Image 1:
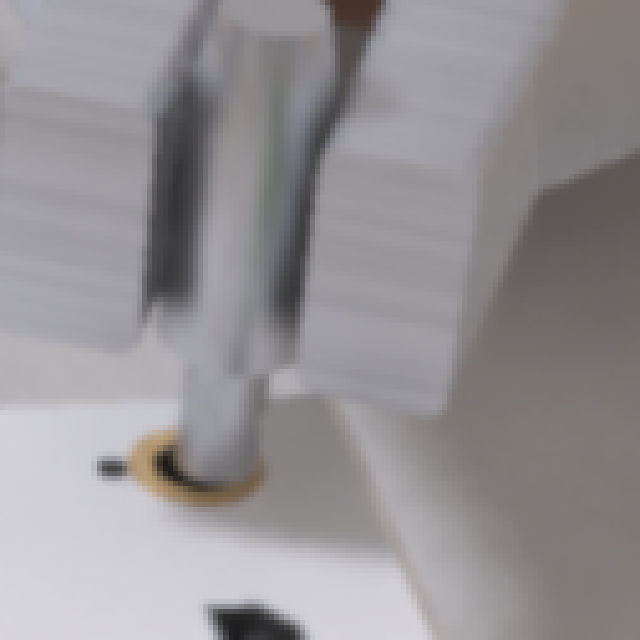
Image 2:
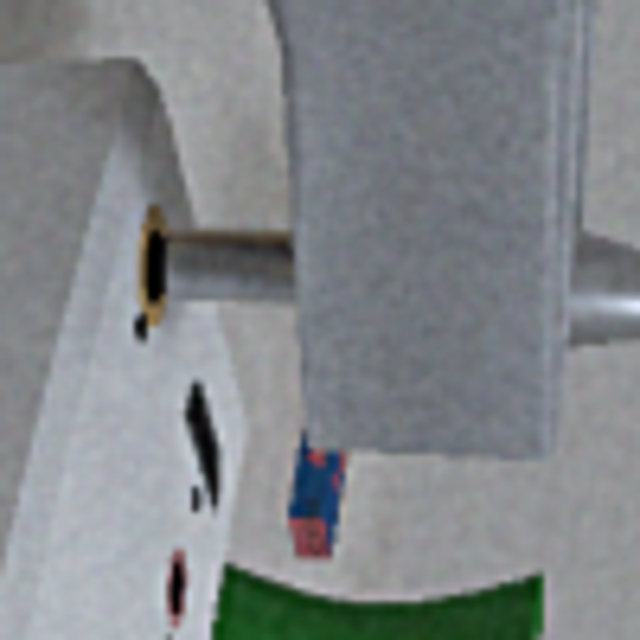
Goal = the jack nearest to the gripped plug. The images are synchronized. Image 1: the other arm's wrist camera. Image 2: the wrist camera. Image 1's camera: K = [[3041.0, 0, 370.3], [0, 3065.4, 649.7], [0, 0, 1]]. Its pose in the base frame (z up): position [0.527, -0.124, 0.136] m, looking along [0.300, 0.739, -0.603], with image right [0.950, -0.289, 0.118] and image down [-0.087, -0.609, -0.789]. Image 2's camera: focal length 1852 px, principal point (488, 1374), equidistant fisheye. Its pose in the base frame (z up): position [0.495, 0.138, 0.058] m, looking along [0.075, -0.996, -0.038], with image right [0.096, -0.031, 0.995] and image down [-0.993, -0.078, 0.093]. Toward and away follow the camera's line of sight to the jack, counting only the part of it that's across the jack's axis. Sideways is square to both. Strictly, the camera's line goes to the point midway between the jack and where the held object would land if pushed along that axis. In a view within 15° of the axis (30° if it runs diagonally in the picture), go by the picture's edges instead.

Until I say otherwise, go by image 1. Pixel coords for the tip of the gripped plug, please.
(214, 468)

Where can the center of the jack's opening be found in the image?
(197, 466)

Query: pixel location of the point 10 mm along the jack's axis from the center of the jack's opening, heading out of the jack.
(210, 335)

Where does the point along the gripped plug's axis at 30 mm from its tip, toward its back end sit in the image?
(268, 65)

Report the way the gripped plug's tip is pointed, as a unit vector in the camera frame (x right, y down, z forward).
[-0.14, 0.75, 0.65]

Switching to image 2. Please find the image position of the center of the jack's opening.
(153, 266)

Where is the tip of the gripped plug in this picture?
(161, 262)

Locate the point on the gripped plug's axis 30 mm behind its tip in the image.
(592, 290)

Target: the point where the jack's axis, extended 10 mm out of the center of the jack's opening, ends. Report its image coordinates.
(295, 266)

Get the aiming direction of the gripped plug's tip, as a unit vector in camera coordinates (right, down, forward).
[-1.00, -0.09, -0.03]

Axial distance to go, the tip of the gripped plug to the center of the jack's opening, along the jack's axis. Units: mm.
0.3 mm

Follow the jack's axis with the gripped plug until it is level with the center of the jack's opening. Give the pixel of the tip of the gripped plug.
(158, 262)

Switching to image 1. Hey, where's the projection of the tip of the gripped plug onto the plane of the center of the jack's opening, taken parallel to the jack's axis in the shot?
(213, 471)

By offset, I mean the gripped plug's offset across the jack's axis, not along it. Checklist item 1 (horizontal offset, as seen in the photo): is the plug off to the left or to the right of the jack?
Right

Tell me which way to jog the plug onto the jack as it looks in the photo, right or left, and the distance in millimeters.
Left, 1.1 millimeters

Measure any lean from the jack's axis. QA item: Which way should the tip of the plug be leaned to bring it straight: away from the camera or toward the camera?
The tip should be leaned 3° toward the camera.

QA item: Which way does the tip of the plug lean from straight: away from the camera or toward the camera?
The tip leans 3° away from the camera.

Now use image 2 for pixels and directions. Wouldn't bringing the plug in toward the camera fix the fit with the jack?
Yes

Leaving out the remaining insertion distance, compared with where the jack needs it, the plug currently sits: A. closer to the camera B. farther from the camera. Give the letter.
B

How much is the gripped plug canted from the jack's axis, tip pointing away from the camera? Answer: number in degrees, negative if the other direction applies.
-3
